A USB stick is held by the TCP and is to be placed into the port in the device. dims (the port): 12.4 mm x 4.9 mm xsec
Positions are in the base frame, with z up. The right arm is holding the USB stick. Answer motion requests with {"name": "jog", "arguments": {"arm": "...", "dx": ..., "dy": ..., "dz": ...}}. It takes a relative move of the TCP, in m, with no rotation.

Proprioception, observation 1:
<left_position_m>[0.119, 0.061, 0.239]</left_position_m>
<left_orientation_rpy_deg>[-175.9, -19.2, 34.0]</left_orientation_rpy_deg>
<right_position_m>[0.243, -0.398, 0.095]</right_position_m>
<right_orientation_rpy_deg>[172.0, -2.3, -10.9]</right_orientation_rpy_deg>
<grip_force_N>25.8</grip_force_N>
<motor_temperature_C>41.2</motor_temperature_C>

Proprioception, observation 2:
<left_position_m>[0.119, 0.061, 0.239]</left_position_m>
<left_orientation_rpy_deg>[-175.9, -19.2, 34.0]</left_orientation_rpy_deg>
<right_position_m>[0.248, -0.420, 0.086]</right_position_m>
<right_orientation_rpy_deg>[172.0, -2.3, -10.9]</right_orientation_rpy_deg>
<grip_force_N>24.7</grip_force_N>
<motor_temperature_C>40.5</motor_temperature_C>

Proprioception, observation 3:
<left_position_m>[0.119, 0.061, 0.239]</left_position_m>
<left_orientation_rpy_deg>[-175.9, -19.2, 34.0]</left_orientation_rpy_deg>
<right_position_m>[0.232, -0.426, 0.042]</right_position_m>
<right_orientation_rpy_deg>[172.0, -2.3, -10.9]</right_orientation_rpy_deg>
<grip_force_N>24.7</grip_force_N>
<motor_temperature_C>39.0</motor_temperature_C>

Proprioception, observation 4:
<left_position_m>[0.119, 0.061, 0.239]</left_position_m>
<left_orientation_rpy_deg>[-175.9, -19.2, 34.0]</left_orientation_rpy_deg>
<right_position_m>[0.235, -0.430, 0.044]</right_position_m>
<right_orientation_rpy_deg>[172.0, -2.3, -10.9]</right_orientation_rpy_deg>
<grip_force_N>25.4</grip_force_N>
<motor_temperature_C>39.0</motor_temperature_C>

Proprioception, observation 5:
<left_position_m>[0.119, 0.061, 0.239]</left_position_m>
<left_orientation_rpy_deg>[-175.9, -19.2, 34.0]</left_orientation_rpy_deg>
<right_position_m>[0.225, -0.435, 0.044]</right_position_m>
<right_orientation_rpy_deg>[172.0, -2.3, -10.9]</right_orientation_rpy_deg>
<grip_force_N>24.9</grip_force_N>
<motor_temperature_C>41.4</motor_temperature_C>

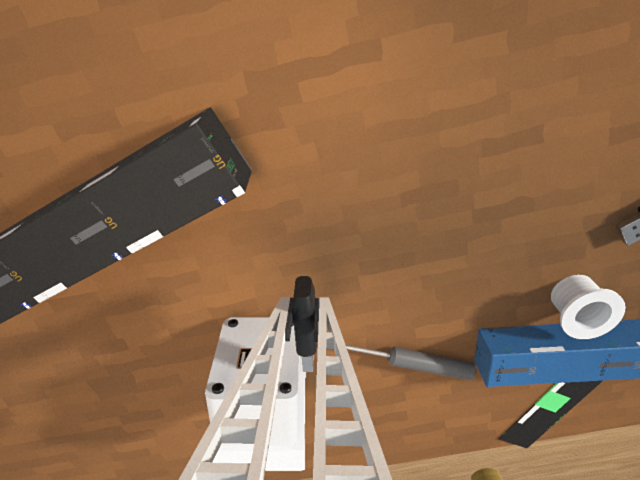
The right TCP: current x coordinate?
0.225
